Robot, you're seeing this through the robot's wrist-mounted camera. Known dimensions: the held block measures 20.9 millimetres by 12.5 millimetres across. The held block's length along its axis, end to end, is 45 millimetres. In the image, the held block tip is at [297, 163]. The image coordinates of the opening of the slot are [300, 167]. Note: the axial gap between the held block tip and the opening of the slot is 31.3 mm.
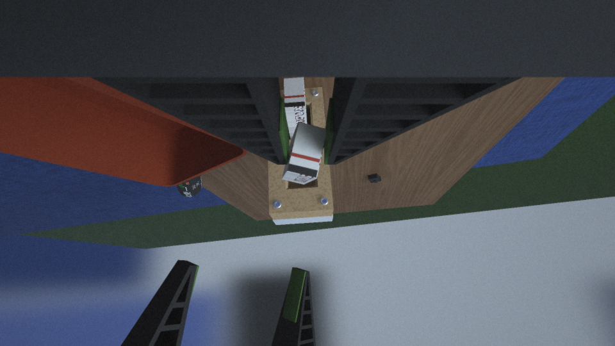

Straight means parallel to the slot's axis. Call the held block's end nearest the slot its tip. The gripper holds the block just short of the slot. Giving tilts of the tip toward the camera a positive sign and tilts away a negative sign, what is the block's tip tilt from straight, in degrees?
-17°
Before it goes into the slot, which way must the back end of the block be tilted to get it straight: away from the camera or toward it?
The back end must be tilted 17° away from the camera.
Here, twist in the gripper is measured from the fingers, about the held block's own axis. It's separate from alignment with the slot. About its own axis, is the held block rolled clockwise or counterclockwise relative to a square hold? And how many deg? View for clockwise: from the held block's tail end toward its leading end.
13° clockwise
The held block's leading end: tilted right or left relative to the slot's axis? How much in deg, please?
7° left
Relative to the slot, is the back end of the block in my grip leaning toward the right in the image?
Yes
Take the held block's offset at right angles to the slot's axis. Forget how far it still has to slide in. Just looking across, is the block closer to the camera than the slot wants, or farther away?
closer
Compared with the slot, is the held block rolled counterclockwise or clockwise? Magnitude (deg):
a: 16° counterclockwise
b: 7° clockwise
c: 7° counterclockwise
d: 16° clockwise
d
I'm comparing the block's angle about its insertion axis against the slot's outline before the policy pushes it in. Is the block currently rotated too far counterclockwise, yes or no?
No.
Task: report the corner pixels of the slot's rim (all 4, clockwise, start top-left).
[286, 149], [312, 147], [315, 185], [287, 187]
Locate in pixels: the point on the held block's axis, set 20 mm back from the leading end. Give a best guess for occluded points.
[300, 158]
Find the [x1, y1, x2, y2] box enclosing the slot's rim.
[286, 147, 315, 187]
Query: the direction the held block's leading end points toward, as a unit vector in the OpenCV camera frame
[-0.13, 0.08, 0.99]
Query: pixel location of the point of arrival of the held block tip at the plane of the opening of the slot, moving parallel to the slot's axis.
[300, 181]
